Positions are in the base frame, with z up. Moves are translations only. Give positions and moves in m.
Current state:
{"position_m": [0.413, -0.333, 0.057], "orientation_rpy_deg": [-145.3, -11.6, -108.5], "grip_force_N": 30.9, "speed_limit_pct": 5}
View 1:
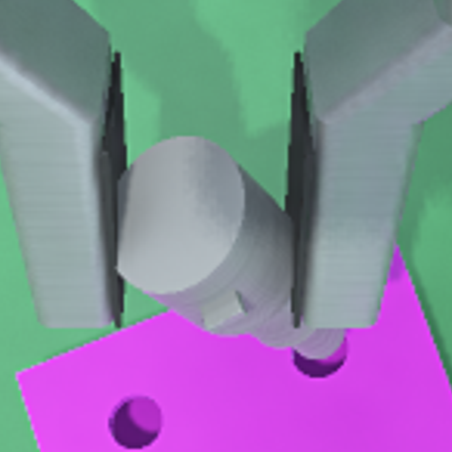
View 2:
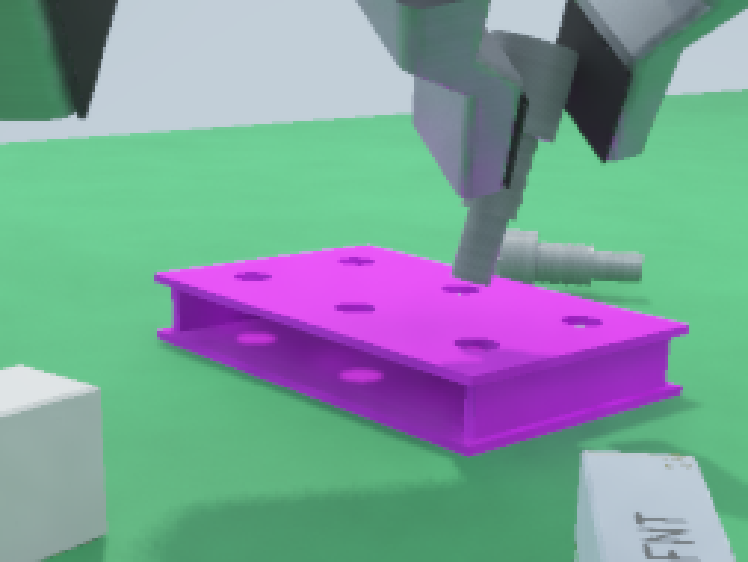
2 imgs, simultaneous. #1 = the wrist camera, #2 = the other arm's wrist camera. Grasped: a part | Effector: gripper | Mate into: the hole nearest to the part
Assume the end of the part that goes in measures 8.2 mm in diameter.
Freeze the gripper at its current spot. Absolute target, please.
[0.413, -0.333, 0.057]
